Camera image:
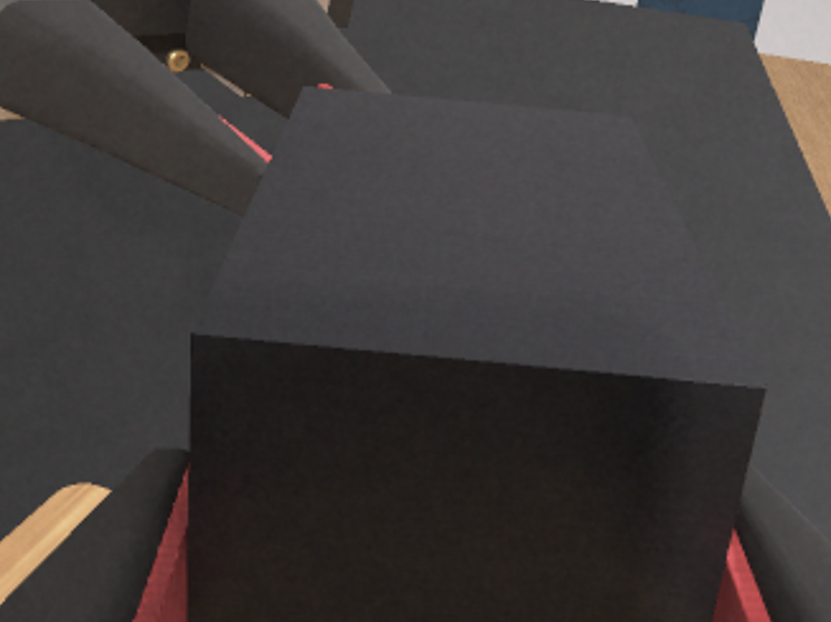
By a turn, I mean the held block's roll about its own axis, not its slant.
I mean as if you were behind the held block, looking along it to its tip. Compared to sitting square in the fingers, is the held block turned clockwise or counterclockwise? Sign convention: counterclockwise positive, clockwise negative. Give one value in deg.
-4
